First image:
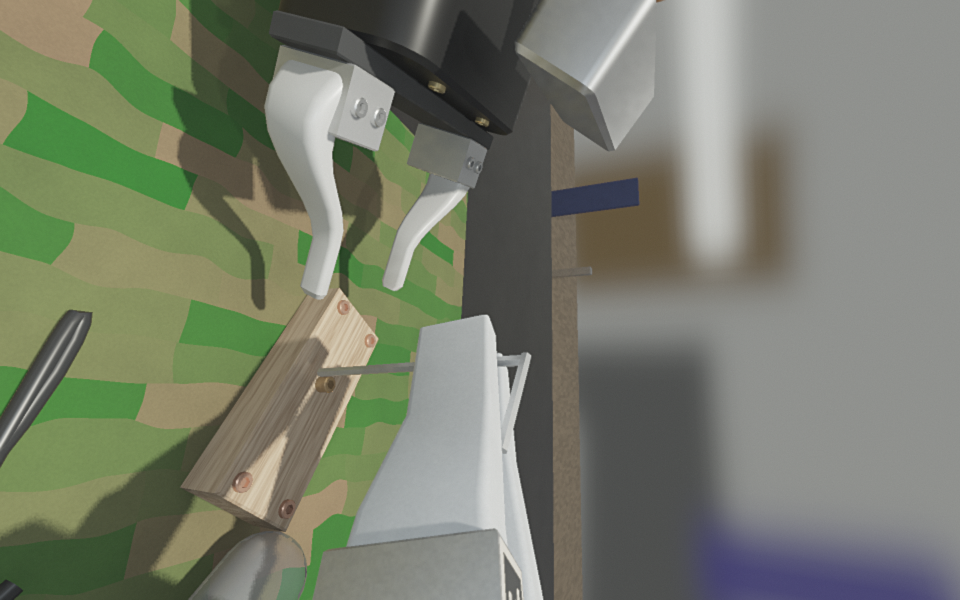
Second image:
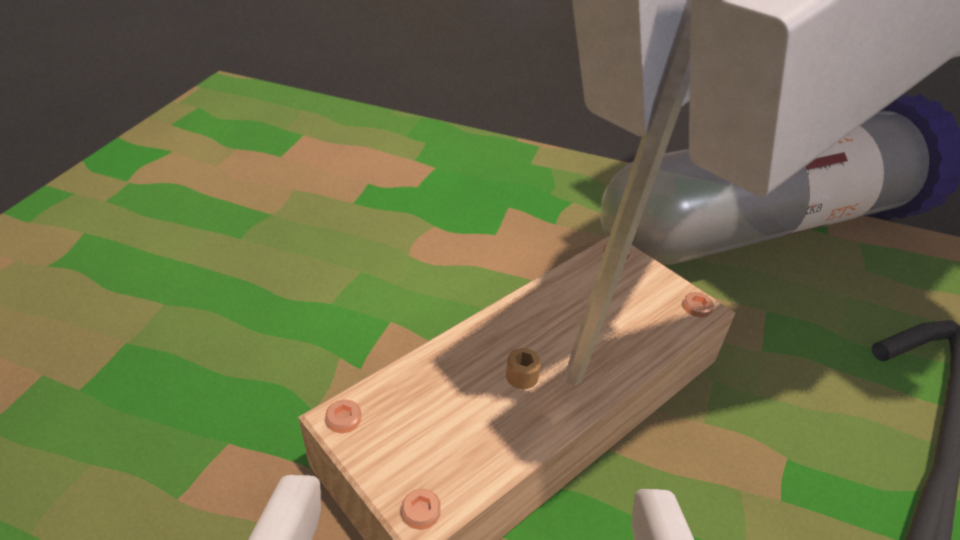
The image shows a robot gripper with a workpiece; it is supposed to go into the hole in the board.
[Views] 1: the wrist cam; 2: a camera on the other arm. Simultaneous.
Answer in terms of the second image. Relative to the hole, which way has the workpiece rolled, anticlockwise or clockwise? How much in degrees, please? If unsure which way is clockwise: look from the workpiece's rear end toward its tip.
5° clockwise

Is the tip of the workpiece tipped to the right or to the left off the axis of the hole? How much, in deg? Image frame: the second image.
4° left

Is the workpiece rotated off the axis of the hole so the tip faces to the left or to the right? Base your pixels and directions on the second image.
left

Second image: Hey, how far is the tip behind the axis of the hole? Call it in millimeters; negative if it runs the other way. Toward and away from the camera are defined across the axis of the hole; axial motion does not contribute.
-4.7

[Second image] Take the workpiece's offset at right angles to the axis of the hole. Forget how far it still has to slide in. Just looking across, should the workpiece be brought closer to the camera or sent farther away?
farther away

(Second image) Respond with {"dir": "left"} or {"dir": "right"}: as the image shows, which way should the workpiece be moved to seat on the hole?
{"dir": "left"}

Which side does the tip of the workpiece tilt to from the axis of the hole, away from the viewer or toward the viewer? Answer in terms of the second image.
away

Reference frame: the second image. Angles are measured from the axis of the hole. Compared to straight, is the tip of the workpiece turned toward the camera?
No
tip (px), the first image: (319, 372)
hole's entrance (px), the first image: (330, 384)
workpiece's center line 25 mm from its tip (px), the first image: (376, 369)
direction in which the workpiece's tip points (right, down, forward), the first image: [-0.88, 0.12, 0.46]
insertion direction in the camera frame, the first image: [-0.91, 0.06, 0.40]
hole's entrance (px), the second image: (524, 359)
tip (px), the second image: (572, 378)
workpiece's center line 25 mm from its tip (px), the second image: (608, 273)
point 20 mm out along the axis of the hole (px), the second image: (535, 273)
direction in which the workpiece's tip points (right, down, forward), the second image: [-0.10, 0.69, 0.71]
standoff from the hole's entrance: 2.8 mm
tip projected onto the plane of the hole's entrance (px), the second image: (570, 389)
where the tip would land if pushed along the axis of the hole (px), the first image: (313, 372)

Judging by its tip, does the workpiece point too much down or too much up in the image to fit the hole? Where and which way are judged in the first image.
down
